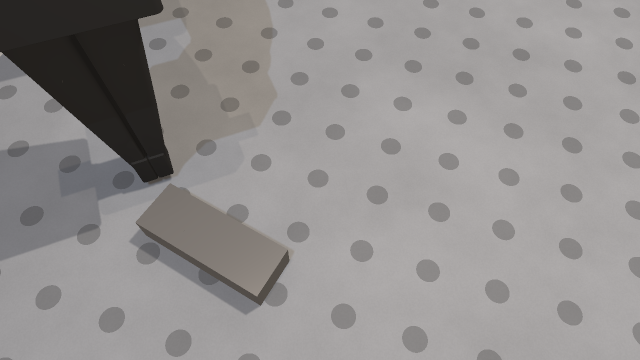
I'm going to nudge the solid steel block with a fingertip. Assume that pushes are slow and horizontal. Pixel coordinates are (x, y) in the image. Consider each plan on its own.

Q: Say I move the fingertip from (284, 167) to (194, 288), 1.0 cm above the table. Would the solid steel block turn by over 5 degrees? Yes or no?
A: Yes

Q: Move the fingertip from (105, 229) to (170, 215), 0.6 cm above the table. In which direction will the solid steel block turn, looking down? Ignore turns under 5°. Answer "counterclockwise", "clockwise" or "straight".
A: clockwise

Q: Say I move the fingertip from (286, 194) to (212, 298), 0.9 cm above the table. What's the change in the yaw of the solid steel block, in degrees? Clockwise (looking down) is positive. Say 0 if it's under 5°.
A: 59

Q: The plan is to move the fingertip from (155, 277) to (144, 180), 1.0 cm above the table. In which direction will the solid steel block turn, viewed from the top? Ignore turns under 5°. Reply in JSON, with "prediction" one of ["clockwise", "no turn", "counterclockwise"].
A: {"prediction": "clockwise"}

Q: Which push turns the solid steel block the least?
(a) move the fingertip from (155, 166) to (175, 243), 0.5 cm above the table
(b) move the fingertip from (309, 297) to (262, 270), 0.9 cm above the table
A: (b)

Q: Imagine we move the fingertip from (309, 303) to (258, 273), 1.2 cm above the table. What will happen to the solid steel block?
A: It slides along with almost no turn.

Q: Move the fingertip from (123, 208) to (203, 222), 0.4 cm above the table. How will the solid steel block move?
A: It slides, and turns clockwise by about 15° (seen from above).

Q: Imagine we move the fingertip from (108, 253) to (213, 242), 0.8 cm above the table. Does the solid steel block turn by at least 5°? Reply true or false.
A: true
